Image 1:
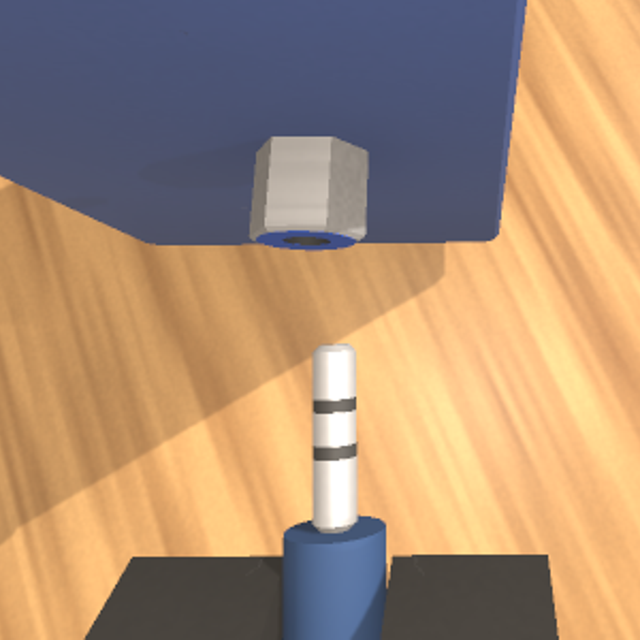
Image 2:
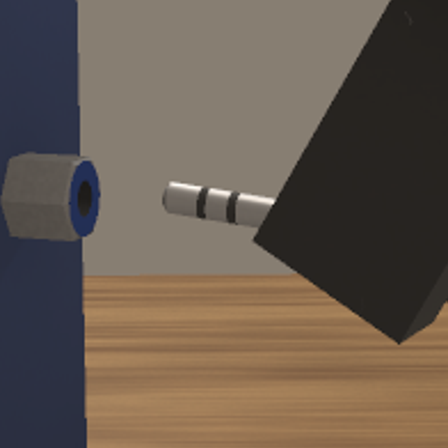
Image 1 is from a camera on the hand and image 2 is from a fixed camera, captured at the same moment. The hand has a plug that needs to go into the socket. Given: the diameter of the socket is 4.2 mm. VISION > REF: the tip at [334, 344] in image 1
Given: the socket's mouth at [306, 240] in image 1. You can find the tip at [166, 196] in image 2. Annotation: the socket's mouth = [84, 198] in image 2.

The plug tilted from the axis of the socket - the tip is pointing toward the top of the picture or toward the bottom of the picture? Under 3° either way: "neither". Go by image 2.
up
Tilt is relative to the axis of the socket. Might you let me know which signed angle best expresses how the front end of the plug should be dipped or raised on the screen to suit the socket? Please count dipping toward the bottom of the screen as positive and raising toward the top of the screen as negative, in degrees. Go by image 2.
+5°
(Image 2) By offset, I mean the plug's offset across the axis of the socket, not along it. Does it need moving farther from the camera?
No.
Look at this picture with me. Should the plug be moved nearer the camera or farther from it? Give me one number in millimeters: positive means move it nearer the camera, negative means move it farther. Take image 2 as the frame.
+2.8 mm
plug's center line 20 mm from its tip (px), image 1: [335, 614]
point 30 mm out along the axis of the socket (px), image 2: [339, 215]
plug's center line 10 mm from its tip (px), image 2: [251, 210]
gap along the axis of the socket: 8.8 mm
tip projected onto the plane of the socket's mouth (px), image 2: [94, 192]
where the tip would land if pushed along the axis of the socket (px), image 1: [339, 239]
